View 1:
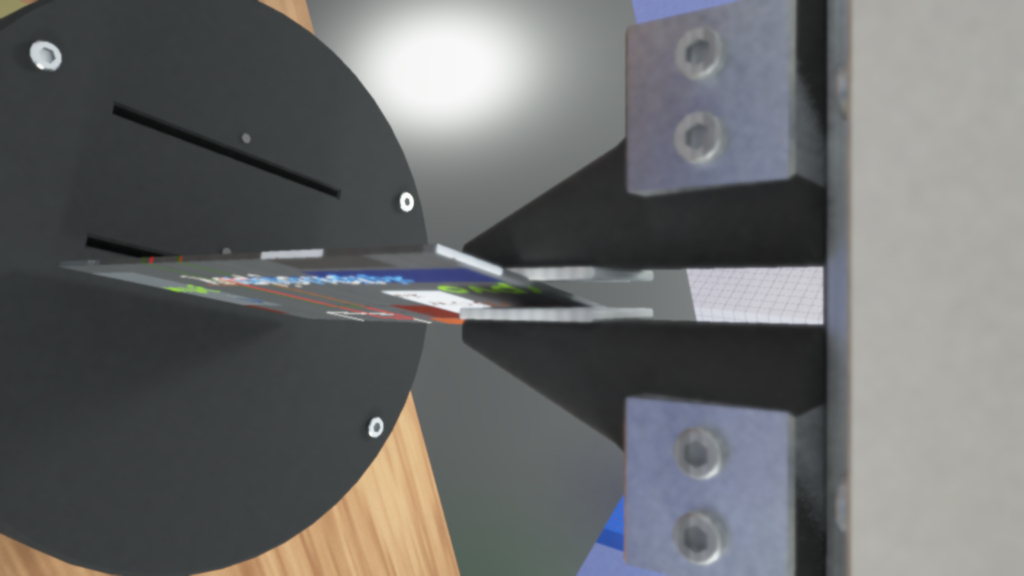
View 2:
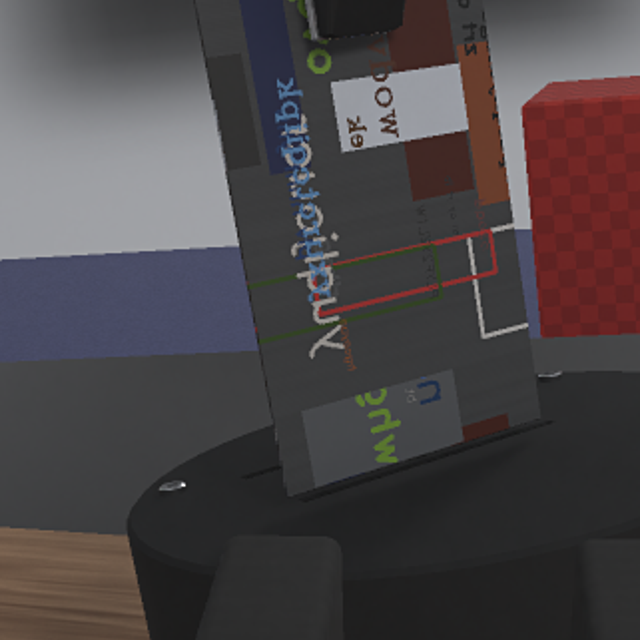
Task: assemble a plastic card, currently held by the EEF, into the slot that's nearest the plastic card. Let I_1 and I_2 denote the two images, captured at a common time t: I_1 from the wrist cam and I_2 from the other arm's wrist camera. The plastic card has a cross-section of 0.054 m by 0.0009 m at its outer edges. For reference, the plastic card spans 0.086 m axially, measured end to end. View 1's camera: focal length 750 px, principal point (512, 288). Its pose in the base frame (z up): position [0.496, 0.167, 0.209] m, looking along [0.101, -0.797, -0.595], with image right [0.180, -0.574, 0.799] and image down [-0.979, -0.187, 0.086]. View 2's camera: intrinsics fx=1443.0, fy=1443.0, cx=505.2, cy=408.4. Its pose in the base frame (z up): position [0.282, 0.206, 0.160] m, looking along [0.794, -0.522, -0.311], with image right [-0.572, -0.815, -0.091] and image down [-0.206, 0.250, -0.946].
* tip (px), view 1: (201, 294)
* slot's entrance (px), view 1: (222, 272)
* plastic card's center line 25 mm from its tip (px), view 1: (280, 294)
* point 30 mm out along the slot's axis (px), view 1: (316, 270)
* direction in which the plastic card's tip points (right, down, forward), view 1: [-0.81, 0.00, 0.58]
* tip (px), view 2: (420, 455)
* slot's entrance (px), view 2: (432, 458)
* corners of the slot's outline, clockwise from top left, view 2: (304, 498), (544, 421), (549, 423), (308, 500)
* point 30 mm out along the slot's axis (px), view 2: (407, 303)
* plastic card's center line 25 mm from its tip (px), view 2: (398, 322)
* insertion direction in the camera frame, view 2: [0.14, 0.96, 0.24]
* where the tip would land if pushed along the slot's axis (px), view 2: (422, 471)
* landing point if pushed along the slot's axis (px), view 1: (192, 294)
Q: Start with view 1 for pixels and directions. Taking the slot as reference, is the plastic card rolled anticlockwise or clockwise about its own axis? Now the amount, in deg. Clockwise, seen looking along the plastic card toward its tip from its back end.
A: 1° clockwise
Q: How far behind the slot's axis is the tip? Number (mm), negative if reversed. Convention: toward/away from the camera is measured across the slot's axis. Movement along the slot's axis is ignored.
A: -7
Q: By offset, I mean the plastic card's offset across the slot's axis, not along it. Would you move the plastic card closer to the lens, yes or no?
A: No
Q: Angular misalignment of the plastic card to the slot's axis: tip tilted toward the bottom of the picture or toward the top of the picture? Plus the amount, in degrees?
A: 0°
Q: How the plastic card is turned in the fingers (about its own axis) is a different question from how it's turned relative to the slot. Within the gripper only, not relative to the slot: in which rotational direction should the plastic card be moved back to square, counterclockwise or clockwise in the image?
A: Counterclockwise
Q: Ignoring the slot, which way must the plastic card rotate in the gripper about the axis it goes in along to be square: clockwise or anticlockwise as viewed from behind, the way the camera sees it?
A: anticlockwise
